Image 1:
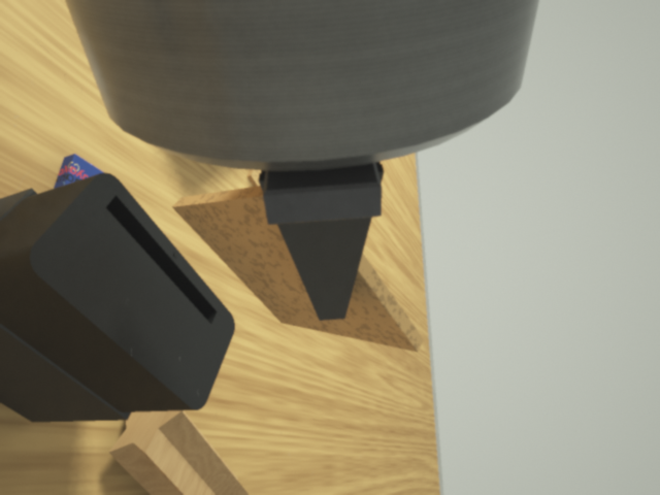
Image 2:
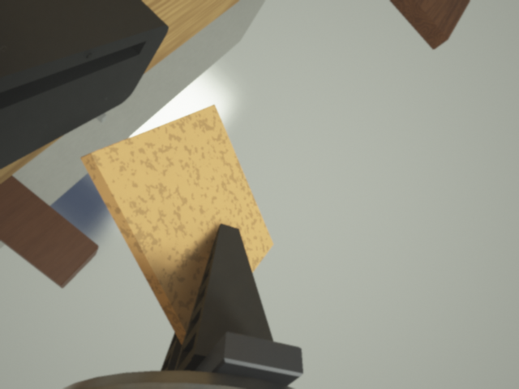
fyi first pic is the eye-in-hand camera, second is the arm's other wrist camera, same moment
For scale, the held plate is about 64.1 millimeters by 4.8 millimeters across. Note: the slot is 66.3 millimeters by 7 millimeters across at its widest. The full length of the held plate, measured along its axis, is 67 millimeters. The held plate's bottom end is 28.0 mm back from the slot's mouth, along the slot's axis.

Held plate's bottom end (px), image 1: [235, 265]
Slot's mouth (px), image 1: [168, 266]
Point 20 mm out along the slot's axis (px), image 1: [209, 258]
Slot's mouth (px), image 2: [82, 70]
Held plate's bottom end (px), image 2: [161, 125]
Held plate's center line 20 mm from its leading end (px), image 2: [185, 178]
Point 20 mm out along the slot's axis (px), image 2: [132, 115]
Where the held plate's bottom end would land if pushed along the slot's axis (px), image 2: [95, 65]
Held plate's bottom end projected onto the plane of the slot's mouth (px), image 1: [177, 276]

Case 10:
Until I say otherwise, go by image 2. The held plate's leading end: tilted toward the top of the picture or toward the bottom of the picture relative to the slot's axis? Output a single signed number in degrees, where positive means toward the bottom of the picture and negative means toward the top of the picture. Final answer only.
-23

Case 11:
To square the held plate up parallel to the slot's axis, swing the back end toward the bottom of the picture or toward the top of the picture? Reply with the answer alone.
Up

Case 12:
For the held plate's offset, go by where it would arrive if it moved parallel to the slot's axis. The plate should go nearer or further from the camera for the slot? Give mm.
Nearer, 4.5 mm.

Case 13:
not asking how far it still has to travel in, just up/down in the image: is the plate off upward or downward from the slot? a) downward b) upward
b

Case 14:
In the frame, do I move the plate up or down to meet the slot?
down

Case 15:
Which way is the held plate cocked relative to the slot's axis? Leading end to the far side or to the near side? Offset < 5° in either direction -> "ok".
Near side

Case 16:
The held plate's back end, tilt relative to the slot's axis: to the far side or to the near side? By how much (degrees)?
9° to the far side
